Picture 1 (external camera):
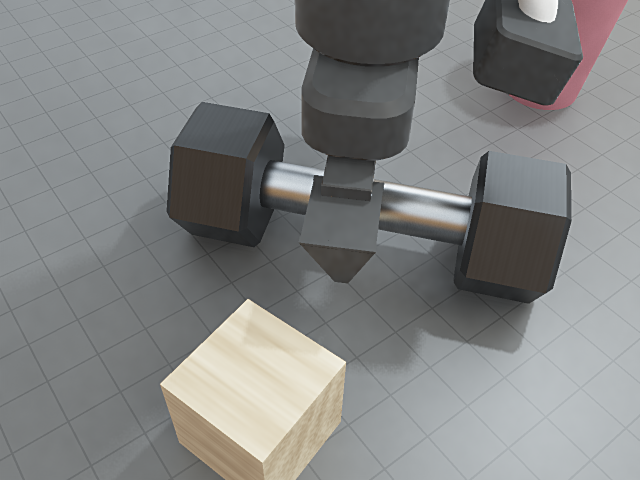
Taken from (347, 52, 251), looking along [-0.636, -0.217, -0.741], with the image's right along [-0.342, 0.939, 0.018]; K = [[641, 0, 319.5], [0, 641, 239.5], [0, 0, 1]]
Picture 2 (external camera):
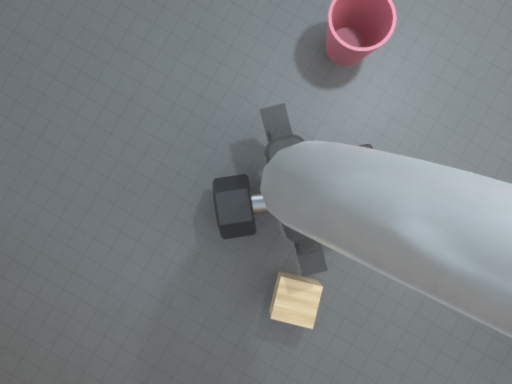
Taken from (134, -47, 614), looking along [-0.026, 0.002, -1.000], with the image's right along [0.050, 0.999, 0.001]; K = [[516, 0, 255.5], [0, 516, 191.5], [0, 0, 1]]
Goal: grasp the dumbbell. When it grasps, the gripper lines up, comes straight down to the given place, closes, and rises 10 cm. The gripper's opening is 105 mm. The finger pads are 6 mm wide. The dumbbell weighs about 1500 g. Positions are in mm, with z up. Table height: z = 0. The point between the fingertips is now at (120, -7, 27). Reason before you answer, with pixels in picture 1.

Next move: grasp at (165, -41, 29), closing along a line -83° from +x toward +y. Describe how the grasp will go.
Open fingertips: (152, 216) and (367, 255)
Their height above the table: 29 mm
Way in: clear.
The fingers overlap it by 8 mm from their tips.
They only catch its edge, so the first finger pushes it aside.
Answer: A finger catches its edge, and pushes it aside.
